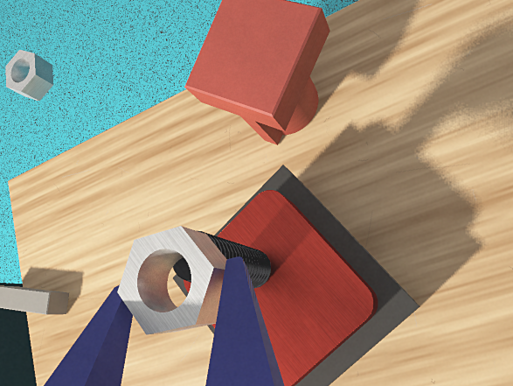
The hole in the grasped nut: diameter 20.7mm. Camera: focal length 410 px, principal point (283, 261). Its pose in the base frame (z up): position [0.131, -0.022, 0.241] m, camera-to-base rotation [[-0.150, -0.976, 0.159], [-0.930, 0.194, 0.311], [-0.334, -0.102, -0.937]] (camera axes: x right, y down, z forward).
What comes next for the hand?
Shift the grasped nut 10.0 mm up in the image and 3.0 mm away from the camera. Then slide it straight on.
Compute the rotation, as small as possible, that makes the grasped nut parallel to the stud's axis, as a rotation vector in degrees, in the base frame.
[-1, 0, 0]
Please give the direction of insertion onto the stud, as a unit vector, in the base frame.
[0.00, 0.00, -1.00]
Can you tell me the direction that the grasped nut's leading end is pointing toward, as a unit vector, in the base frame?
[0.00, 0.01, -1.00]
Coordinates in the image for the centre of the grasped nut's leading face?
(191, 283)
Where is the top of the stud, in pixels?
(191, 255)
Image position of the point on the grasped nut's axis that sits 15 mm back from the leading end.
(167, 280)
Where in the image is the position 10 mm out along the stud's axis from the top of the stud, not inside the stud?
(176, 252)
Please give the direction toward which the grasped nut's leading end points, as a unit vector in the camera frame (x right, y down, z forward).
[0.32, 0.10, 0.94]
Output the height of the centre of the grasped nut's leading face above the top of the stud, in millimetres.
2.0 mm
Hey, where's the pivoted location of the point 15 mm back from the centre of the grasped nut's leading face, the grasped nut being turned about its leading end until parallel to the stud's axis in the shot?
(166, 280)
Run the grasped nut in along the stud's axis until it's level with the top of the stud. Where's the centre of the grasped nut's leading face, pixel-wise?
(194, 283)
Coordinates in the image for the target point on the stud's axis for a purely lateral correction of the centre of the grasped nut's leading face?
(189, 255)
